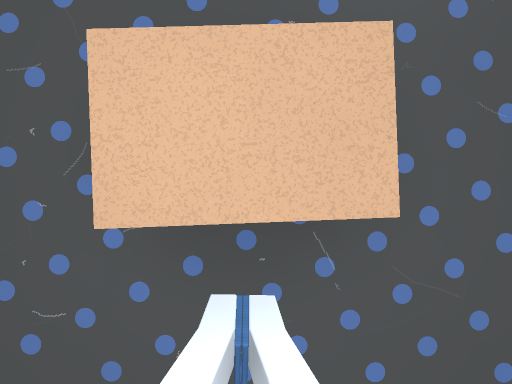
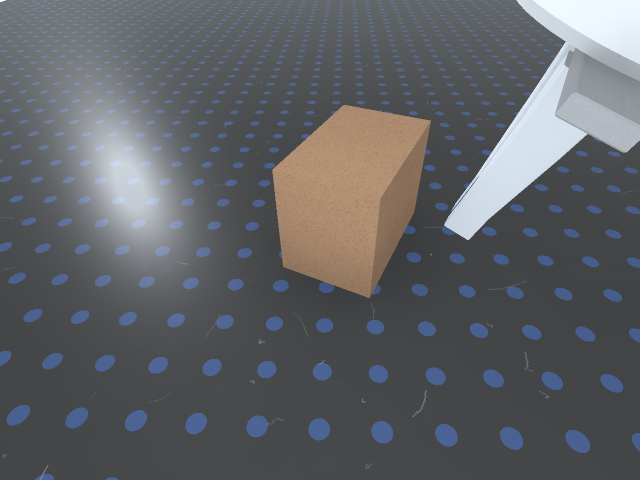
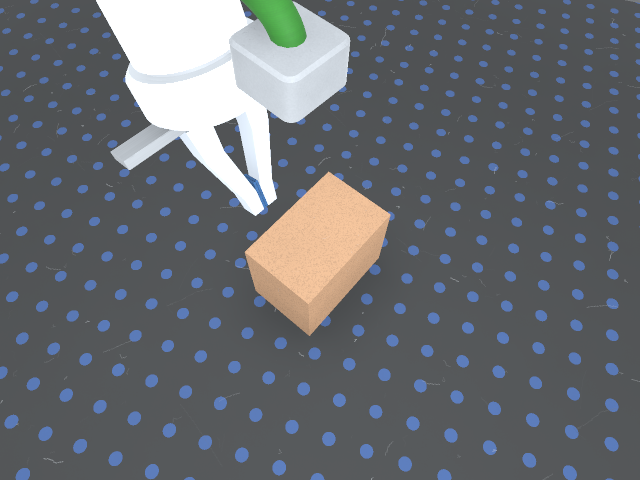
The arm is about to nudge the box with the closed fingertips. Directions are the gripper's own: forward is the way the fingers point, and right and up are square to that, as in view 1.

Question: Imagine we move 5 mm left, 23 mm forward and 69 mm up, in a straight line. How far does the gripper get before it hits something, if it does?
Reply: About 24 mm

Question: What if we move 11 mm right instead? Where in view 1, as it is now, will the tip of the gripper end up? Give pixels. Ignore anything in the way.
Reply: (278, 313)

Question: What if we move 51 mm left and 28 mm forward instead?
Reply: (108, 266)
